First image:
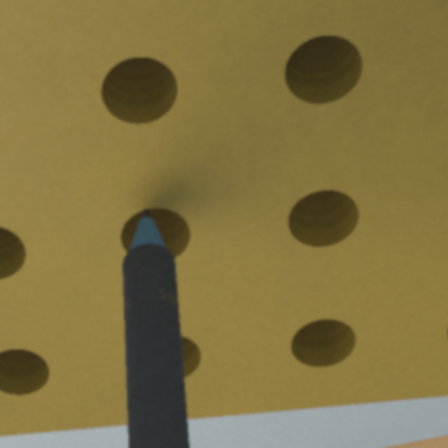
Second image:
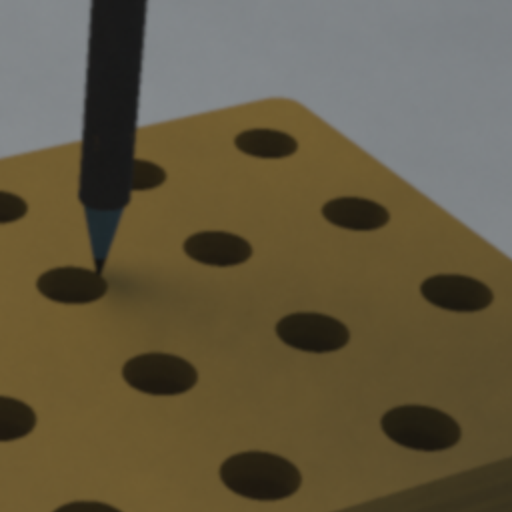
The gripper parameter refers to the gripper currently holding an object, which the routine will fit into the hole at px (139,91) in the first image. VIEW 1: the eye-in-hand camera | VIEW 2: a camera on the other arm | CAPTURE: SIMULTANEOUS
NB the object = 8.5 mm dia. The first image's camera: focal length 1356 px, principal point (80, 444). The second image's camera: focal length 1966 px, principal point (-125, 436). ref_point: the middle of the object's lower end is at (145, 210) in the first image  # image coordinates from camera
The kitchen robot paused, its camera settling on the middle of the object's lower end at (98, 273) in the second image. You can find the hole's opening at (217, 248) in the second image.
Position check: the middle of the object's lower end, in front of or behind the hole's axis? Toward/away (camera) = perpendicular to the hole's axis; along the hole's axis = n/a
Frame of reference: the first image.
behind

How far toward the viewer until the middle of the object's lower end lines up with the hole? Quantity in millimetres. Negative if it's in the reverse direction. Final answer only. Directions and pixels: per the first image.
+22.3

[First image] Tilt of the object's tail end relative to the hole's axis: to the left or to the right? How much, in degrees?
0°
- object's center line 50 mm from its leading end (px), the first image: (157, 426)
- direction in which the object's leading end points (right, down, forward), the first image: [0.00, -0.72, 0.69]
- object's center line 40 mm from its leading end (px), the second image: (115, 49)
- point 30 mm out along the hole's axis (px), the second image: (236, 85)
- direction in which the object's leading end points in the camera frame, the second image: [0.00, 0.80, 0.60]
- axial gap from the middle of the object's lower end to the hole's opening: 0.2 mm
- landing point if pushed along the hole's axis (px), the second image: (98, 274)
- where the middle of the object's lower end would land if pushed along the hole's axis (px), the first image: (145, 209)
